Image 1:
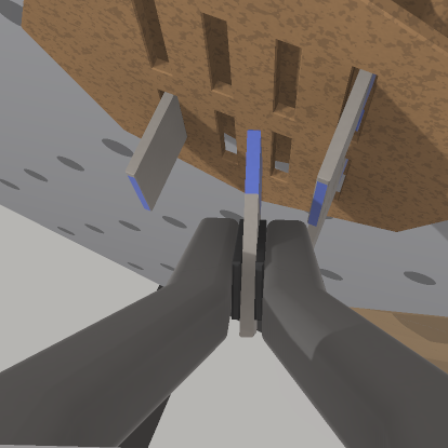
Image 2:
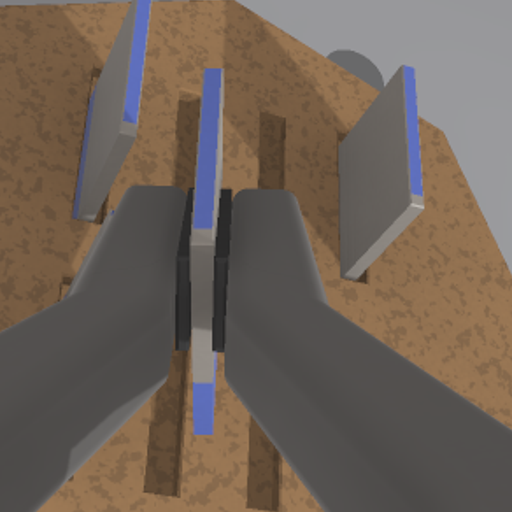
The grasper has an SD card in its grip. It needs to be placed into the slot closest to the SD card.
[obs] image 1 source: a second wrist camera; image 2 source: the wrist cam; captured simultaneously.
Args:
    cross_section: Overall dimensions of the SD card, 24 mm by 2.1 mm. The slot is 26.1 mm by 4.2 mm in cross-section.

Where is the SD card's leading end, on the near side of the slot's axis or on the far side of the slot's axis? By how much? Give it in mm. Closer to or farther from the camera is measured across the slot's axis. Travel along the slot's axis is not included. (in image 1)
0 mm
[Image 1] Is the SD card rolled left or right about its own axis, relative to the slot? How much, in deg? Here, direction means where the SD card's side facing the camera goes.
right, 1 deg
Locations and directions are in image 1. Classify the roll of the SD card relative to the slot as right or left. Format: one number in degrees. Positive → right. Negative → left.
1
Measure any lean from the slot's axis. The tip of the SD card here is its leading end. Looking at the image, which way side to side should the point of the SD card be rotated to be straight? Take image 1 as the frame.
Right
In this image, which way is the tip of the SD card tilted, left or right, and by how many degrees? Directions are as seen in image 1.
Left, 21 degrees
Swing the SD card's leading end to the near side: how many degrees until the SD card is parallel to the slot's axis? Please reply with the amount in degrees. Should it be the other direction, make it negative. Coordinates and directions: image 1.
-7
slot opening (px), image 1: (286, 84)
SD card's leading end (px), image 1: (255, 148)
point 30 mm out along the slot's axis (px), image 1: (220, 233)
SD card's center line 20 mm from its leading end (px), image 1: (251, 263)
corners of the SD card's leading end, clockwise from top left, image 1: (247, 129), (260, 129), (262, 163), (251, 163)
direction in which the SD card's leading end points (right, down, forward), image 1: [0.03, -0.99, 0.15]
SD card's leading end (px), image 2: (208, 344)
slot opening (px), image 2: (169, 390)
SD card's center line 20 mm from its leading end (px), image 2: (208, 231)
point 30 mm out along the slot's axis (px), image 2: (256, 283)
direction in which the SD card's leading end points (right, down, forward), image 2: [-0.04, 0.69, 0.72]
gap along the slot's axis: 13 mm
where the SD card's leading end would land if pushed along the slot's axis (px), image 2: (173, 387)
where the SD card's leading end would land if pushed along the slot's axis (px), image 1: (283, 84)
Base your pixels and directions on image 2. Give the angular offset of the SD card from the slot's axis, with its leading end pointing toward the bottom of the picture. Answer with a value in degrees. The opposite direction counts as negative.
10
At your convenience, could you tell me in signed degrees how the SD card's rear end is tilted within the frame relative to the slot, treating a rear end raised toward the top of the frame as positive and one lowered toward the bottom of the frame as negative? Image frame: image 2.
+10°
